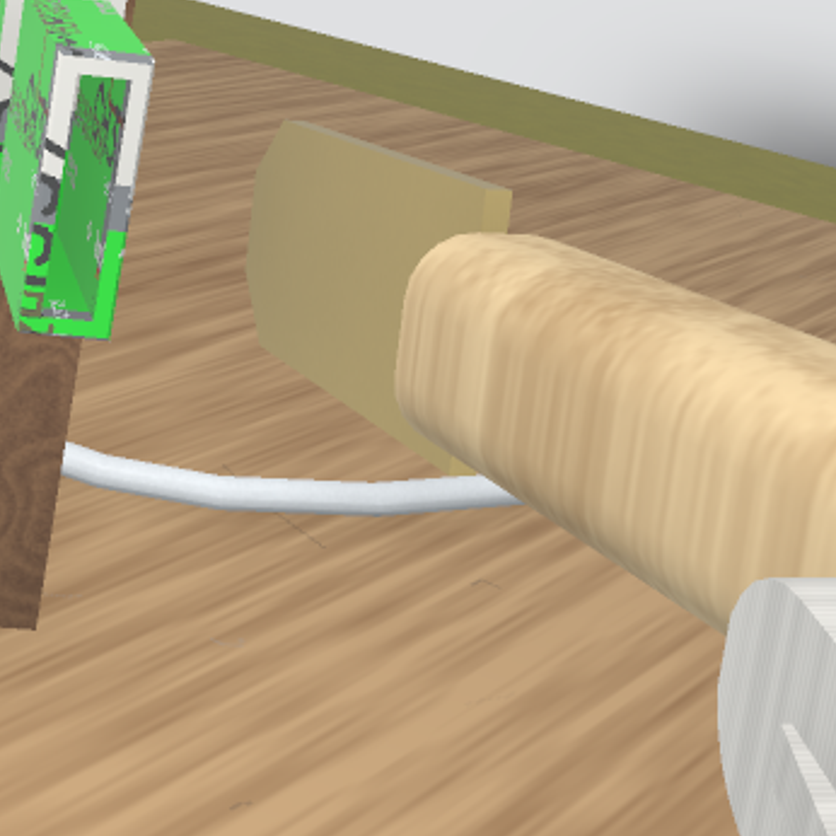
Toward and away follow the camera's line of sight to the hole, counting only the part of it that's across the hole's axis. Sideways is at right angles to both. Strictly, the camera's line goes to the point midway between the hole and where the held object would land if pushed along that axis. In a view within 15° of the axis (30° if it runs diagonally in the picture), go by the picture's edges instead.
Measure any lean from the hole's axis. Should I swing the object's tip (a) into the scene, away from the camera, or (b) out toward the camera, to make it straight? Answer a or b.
b
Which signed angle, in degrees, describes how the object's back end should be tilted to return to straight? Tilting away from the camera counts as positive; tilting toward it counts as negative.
+3°
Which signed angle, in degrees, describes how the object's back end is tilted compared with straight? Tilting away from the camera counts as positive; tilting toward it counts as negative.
-3°
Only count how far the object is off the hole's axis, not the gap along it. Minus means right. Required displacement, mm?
14 mm
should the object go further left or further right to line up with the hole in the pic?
further left
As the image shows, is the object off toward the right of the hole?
Yes
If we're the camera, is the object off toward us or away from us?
away from us
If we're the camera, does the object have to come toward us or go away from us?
toward us
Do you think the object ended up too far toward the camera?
No
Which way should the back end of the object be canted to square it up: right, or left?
It should be canted left.
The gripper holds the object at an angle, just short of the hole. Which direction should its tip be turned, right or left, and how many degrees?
Right, 9 degrees
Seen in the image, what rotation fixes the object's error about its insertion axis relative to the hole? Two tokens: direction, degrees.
clockwise 2
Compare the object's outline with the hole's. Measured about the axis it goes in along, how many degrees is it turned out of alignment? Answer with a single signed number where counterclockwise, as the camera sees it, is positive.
+2 degrees
